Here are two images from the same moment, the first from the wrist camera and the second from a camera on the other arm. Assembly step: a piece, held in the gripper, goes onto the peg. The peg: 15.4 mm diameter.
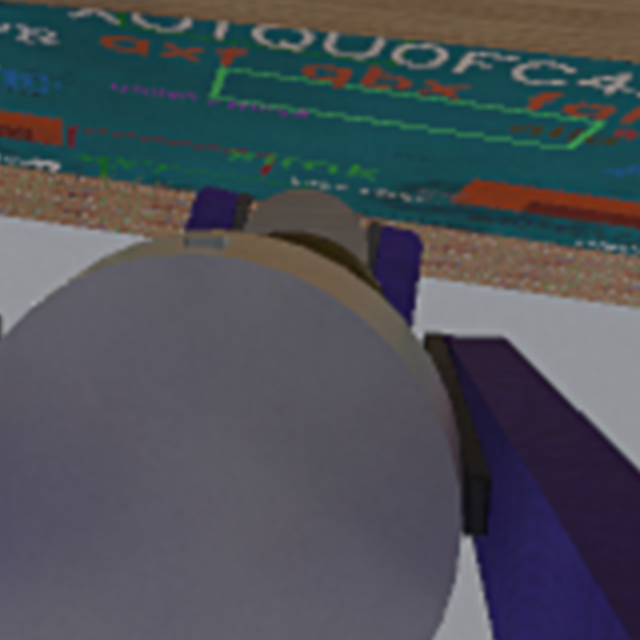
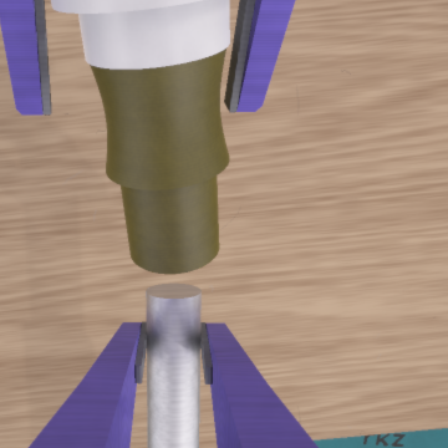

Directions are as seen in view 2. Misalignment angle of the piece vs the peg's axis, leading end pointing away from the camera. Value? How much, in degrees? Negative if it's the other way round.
20
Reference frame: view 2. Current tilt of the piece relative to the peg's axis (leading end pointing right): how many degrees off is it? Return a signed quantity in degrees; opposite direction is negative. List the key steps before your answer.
Leading end at (174, 249)
50 mm back along its center line: (155, 35)
If it were straight, that would be at (175, 32)
The difference has a component of 18.2 px left
At about 4.74 px/mm, that's 18.2 / 4.74 = 3.8 mm
Its tail end leans asin(3.8 / 50) = 4° that way, so its leading end points right
Final answer: 4
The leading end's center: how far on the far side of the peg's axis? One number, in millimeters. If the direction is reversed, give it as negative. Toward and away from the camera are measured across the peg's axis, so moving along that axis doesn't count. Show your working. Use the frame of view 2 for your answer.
Leading end at (174, 249), peg at (173, 290)
Gap along the axis ≈ 14.0 mm
Pushed straight on, it lands at (174, 303)
Its miss has a component of 12.6 px towards the camera
Scale that way ≈ 1.09 px/mm
Offset = 12.6 / 1.09 = 11.6 mm
Final answer: -11.6
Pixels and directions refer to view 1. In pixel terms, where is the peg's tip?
(303, 251)
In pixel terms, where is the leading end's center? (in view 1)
(290, 329)
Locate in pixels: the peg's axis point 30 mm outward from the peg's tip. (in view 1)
(319, 200)
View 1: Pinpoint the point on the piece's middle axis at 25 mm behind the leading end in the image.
(265, 379)
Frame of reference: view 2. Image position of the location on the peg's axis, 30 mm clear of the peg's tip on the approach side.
(173, 180)
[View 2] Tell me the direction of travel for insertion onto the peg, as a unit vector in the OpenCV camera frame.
[0.02, 0.96, 0.26]
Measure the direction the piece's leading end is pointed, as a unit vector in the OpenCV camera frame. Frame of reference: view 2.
[0.12, 0.82, 0.57]
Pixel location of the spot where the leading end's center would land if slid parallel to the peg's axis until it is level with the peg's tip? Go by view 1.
(285, 345)
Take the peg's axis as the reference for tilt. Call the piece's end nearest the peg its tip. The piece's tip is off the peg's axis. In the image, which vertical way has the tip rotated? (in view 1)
Up
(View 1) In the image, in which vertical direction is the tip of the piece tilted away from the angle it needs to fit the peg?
Up
